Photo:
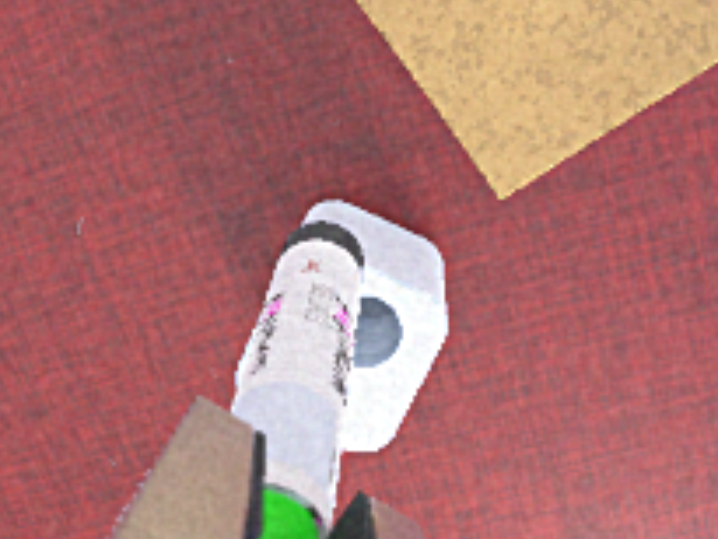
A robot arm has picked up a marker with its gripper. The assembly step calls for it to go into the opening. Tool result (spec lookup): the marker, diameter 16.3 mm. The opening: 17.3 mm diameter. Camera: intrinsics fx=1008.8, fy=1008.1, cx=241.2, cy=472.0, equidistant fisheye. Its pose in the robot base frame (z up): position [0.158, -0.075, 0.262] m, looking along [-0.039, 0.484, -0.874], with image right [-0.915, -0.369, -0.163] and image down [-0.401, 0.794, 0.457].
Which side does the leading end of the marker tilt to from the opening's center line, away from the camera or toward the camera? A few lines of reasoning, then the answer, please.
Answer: If it were straight, the marker would be seen about 16° from end-on
It's seen about 23° from end-on
Its back end leans 23 - 16 = 7° away from the camera, so its leading end points toward the camera
So: toward
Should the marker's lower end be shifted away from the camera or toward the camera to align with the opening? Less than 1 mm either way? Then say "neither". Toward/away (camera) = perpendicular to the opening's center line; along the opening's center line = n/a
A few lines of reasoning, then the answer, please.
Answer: Leading end at [322, 258], opening at [363, 332]
Gap along the axis ≈ 19.6 mm
Pushed straight in, it lands at [330, 234]
Its miss has a component of 87.4 px toward the camera
Scale that way ≈ 4.35 px/mm
Offset = 87.4 / 4.35 = 20.1 mm
So: away
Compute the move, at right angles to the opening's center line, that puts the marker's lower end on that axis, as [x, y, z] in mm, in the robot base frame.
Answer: [-15.6, 17.3, 0.0]
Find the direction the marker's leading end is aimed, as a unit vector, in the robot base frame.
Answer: [0.05, -0.11, -0.99]
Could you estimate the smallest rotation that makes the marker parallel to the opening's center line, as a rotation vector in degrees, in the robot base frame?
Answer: [6, 3, 0]
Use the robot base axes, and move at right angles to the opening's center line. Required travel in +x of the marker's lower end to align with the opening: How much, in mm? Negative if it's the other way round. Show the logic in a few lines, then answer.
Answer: Move right ≈ 11.8 mm, along [-0.98, -0.20, 0.00]
Move away from the camera ≈ 20.1 mm, along [-0.20, 0.98, 0.00]
x: 11.8 × -0.98 + 20.1 × -0.2 = -15.6 mm
So: -15.6
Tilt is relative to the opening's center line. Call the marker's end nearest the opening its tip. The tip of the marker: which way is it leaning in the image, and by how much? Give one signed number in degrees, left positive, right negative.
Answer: 2°
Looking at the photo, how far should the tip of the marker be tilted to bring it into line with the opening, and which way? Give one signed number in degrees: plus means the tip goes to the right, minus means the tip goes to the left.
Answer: 2°
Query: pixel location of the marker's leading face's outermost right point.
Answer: [358, 265]
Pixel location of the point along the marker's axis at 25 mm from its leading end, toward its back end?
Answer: [311, 311]
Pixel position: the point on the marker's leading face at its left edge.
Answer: [287, 250]
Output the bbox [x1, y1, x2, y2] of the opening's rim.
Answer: [324, 295, 402, 368]
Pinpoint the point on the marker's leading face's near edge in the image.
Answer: [329, 225]
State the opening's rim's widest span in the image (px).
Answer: 78 px
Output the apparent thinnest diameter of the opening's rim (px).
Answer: 73 px
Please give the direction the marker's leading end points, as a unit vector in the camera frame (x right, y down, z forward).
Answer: [0.15, -0.56, 0.81]
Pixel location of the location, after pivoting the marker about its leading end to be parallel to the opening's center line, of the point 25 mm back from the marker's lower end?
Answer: [310, 295]
